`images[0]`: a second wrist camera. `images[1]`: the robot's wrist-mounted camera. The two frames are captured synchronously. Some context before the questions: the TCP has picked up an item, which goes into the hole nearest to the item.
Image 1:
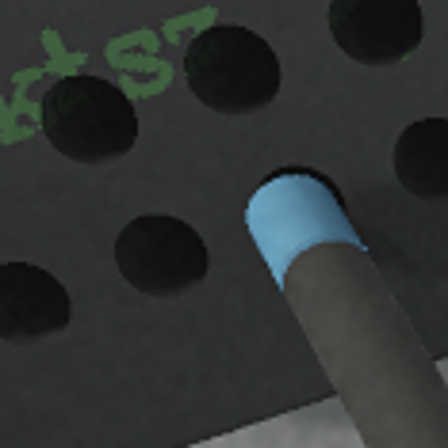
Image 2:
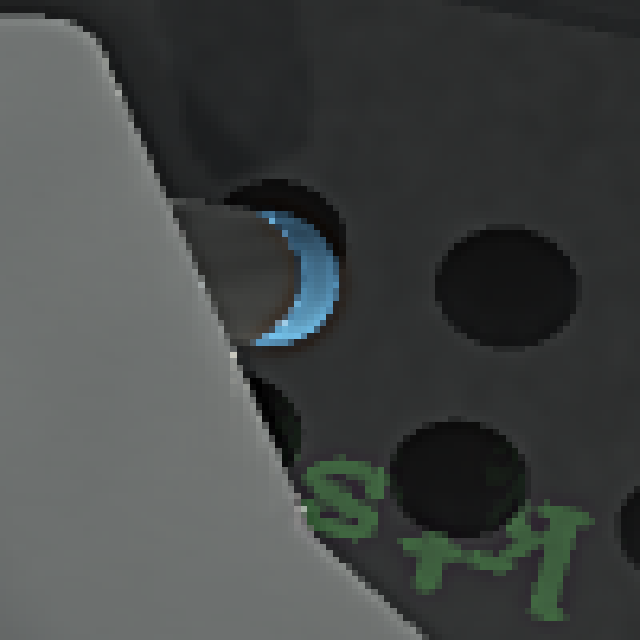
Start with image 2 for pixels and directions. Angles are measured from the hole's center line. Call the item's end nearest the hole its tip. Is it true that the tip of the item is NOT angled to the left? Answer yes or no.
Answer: yes
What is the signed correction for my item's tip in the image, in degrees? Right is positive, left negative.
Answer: -12°
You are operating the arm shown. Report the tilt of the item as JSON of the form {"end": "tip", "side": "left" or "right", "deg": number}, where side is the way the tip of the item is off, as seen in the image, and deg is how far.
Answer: {"end": "tip", "side": "right", "deg": 12}
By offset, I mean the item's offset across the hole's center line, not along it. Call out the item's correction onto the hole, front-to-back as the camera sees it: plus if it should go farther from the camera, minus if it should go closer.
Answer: -1.0 mm
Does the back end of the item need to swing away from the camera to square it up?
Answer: Yes
